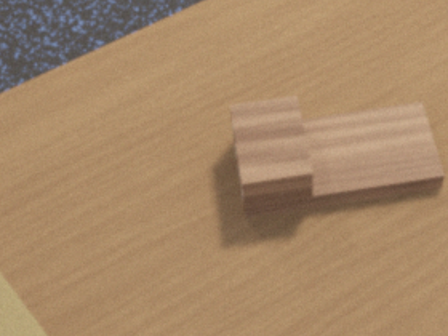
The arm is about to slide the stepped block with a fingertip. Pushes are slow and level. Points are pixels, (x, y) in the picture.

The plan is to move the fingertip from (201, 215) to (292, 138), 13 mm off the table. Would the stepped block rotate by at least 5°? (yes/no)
yes
